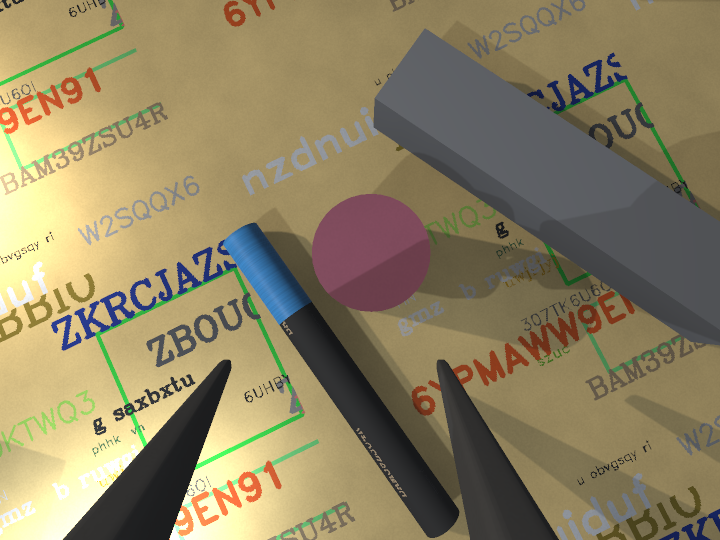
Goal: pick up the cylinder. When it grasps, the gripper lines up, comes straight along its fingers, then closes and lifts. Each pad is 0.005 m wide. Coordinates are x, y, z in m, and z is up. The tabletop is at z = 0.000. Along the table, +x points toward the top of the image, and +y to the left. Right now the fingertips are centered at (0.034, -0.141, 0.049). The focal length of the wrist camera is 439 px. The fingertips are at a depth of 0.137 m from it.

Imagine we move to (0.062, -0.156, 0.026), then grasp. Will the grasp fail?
No

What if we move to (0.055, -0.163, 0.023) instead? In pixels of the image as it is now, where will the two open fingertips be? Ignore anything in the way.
(311, 299) and (483, 298)

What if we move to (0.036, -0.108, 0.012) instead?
(174, 348) and (335, 348)
